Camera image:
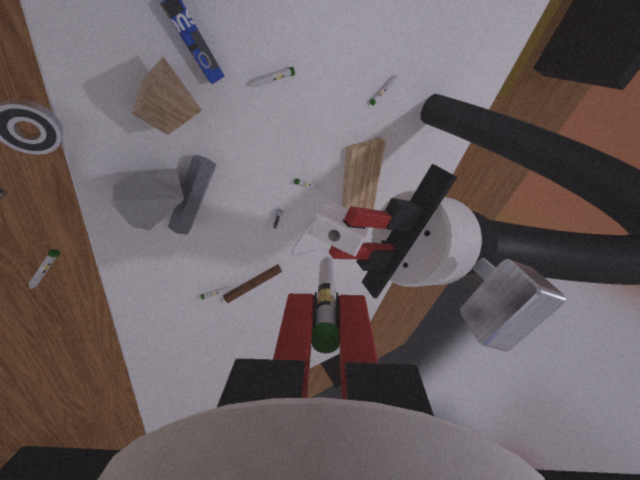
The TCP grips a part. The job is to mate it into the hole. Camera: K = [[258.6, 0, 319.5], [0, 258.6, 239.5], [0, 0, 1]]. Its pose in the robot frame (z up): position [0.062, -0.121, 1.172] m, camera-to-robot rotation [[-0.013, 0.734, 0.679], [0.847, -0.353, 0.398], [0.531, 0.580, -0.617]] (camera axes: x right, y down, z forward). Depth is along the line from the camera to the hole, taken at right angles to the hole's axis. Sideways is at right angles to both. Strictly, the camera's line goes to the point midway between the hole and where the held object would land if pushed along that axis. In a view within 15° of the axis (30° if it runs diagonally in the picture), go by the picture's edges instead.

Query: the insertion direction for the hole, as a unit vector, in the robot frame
[0.29, 0.71, -0.64]

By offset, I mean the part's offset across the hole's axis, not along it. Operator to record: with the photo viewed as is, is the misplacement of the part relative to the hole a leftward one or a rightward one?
Rightward

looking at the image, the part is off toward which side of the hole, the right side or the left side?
the right side

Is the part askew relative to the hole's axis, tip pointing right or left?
Left

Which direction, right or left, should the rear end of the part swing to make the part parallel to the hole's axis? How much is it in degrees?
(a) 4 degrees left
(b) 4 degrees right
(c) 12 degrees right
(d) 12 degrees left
d

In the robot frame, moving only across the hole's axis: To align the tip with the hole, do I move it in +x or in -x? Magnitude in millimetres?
0.1 mm +x

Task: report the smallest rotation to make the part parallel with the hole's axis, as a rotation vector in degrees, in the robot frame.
[13, -2, 3]
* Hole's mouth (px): (334, 235)
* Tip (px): (327, 257)
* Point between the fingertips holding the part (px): (326, 300)
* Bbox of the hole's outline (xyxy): [327, 229, 340, 241]
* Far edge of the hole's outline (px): (331, 240)
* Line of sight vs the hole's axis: 27 degrees
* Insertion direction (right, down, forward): [0.26, -0.41, 0.87]
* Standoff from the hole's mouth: 31.9 mm
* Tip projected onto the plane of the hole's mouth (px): (338, 236)
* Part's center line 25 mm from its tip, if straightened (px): (315, 280)
